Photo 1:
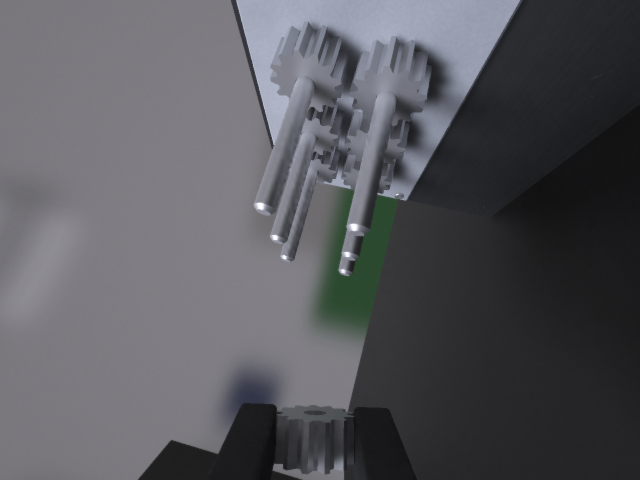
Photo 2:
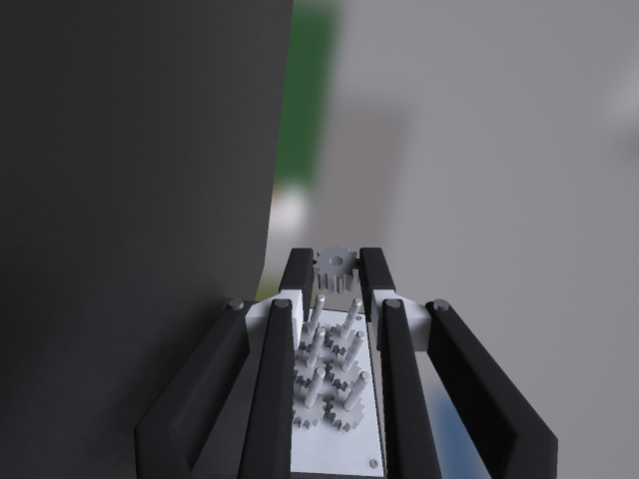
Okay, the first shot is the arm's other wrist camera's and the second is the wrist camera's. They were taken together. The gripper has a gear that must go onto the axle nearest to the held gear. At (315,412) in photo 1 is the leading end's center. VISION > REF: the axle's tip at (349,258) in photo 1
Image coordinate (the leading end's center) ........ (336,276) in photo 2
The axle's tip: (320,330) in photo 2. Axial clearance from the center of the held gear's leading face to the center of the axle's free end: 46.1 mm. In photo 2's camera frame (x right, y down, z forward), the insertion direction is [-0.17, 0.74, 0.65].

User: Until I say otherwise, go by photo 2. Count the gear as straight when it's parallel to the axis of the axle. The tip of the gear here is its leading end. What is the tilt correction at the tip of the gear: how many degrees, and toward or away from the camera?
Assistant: 3° toward the camera
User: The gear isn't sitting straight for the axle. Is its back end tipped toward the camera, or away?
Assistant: Toward
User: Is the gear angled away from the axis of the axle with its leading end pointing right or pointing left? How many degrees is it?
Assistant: 12° right
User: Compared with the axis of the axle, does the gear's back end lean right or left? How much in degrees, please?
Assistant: 12° left
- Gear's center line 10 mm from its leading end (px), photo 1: (313,454)
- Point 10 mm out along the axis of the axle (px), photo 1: (342,288)
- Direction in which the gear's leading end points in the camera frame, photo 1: [0.03, -0.95, 0.32]
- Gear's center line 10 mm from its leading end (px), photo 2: (336,262)
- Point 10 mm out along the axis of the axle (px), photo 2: (323,320)
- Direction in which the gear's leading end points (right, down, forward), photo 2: [0.04, 0.75, 0.66]
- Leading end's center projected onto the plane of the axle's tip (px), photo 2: (320,328)
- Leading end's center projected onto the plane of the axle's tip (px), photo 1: (349,259)
